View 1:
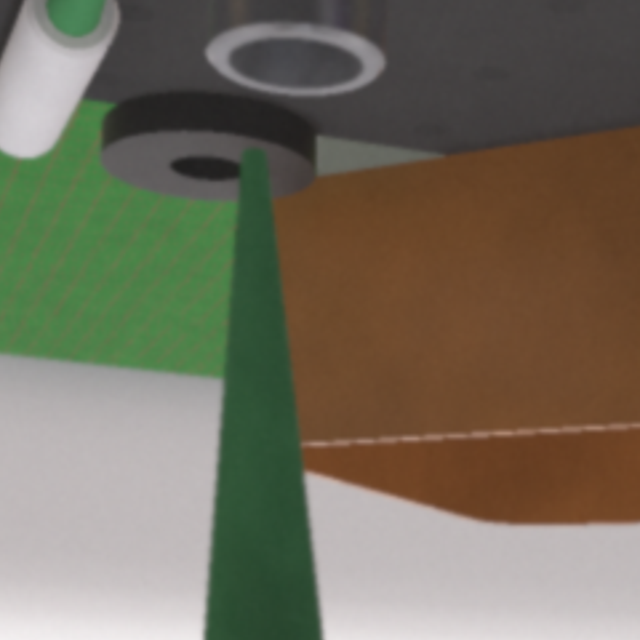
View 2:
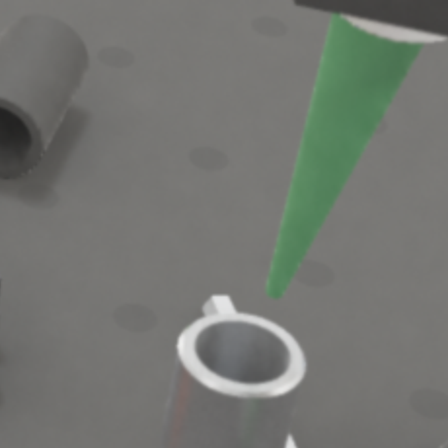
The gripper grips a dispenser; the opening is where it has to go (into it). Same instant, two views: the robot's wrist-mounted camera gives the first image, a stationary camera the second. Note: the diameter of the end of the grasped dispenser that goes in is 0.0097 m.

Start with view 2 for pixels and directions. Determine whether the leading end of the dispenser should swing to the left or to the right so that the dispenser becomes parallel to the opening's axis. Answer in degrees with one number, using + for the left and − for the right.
-6
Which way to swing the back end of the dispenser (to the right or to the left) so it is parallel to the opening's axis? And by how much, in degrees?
Left, 6 degrees
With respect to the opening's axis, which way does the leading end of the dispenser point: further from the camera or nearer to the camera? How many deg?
Further, 9 degrees
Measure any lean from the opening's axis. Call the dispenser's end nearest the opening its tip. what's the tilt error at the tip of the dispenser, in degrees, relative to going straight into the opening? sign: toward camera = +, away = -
-9°
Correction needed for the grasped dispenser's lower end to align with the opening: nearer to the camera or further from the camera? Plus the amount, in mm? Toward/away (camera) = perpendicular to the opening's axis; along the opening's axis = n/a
Nearer, 2 mm
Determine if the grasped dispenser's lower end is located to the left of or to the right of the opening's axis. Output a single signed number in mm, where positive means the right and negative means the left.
2
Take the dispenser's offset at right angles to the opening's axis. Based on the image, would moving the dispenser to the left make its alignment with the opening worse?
No
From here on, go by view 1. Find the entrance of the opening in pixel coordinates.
[295, 64]
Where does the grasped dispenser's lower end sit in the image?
[254, 154]
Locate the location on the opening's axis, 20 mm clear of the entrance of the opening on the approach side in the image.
[281, 322]
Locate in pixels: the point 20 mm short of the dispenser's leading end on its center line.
[258, 401]
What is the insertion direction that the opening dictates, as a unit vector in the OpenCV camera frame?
[0.05, -1.00, 0.03]
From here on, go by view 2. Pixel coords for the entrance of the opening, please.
[242, 351]
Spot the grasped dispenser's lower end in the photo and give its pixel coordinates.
[274, 291]
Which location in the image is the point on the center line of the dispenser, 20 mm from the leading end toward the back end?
[324, 163]
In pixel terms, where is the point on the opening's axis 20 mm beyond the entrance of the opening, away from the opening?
[275, 203]
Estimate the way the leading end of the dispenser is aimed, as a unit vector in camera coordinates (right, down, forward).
[-0.14, 0.67, 0.73]
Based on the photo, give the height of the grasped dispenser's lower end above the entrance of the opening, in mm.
7 mm
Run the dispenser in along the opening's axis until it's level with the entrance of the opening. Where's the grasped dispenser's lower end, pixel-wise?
[262, 343]
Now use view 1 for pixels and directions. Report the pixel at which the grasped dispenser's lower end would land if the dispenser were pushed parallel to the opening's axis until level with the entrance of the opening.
[259, 60]
